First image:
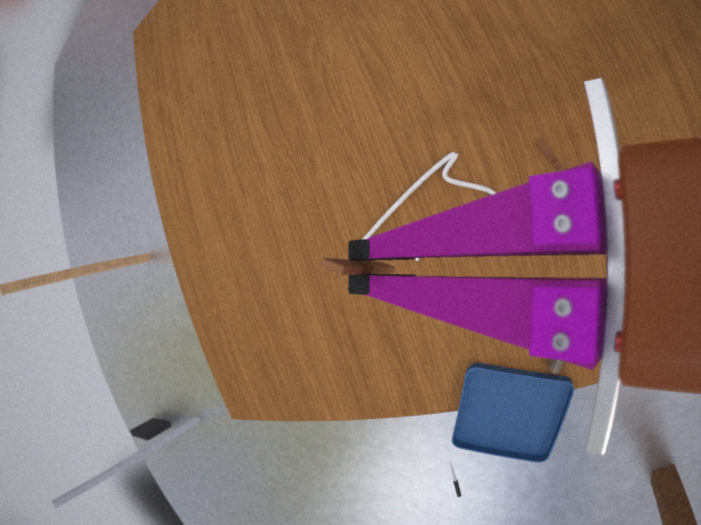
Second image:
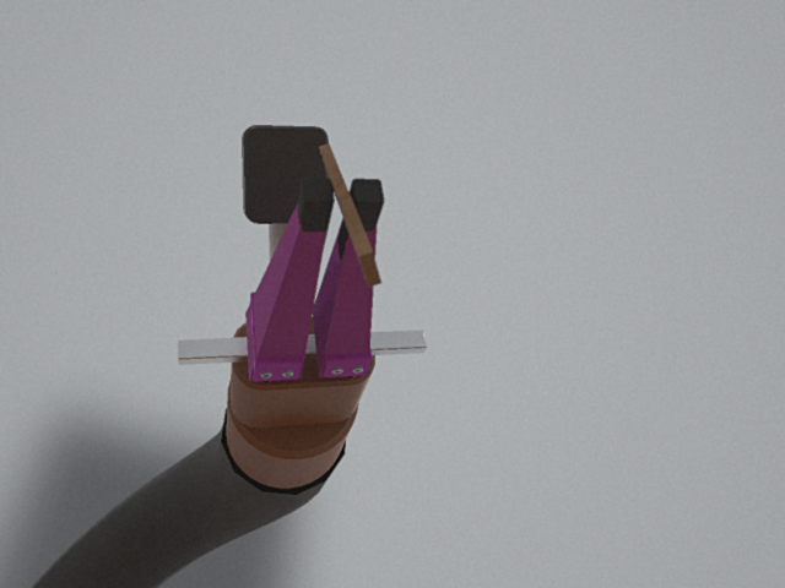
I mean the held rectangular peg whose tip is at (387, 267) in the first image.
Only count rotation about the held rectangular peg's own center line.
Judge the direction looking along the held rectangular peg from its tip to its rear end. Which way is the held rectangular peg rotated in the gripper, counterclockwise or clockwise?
Counterclockwise

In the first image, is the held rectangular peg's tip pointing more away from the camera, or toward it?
Away

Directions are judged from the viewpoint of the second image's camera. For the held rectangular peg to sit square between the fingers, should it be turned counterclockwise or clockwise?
Clockwise

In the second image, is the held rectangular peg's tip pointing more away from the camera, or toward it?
Toward
